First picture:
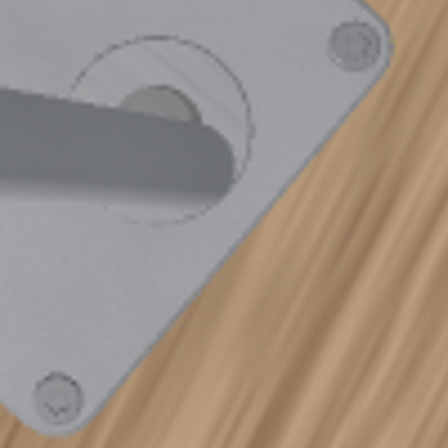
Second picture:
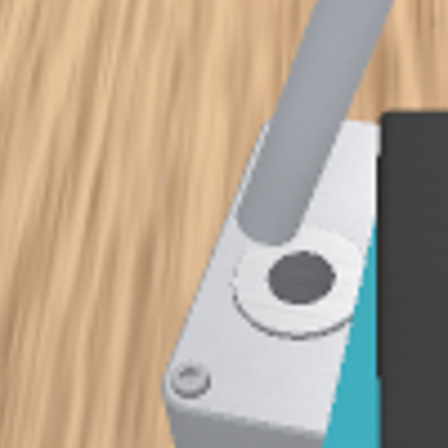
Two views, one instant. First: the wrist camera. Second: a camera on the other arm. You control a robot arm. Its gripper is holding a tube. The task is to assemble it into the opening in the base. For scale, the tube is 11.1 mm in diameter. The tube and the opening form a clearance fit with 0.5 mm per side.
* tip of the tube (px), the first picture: [192, 166]
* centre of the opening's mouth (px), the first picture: [157, 131]
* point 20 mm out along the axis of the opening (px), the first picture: [166, 133]
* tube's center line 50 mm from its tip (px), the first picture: [57, 151]
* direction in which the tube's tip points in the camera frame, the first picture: [0.42, 0.05, 0.91]
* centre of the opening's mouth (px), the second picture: [301, 277]
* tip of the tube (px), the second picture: [267, 222]
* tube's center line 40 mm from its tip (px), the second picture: [334, 51]
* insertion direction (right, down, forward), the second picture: [0.02, 0.64, 0.77]
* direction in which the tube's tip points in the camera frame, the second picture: [-0.32, 0.67, 0.67]
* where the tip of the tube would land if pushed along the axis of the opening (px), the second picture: [273, 268]
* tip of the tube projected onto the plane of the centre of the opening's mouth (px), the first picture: [185, 163]
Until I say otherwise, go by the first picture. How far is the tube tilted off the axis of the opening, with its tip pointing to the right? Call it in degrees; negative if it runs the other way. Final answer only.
20
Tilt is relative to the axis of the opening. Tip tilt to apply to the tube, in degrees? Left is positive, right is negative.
+20°
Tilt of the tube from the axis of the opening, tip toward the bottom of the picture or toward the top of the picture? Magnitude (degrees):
down, 4°
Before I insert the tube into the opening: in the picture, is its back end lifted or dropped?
Lifted
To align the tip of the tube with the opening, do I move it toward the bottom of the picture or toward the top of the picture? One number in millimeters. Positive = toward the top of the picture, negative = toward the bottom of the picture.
4
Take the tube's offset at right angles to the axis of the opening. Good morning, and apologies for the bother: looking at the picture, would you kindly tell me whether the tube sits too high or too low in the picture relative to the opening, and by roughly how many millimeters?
Too low, by 4 mm
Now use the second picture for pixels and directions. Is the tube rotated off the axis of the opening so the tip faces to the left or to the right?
left
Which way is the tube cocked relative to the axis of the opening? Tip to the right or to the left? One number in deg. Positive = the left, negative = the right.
20
